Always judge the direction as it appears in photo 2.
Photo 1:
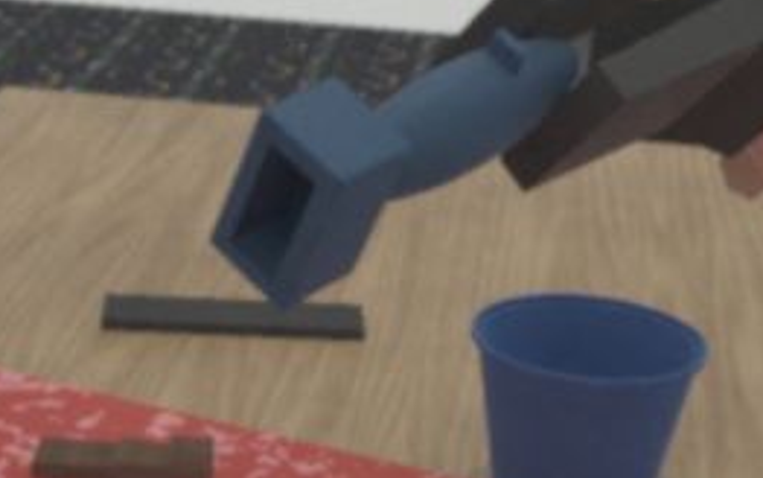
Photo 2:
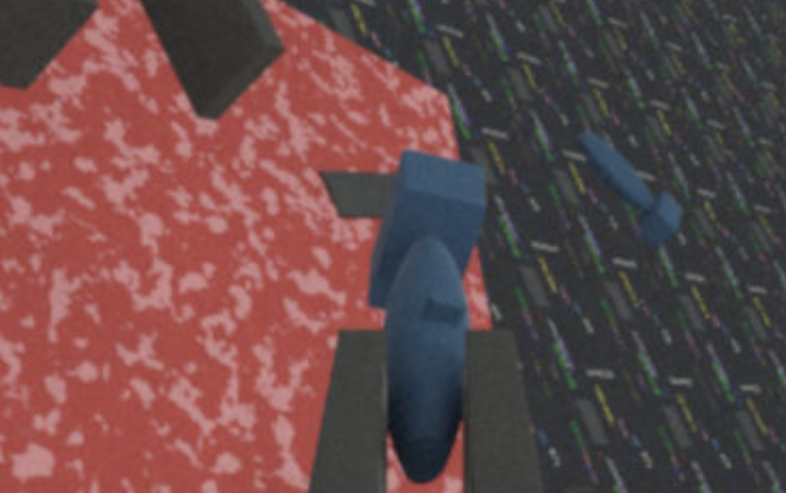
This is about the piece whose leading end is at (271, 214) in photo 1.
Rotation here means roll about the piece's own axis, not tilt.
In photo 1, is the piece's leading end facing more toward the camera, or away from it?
Toward
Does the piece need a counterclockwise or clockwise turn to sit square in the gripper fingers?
Counterclockwise
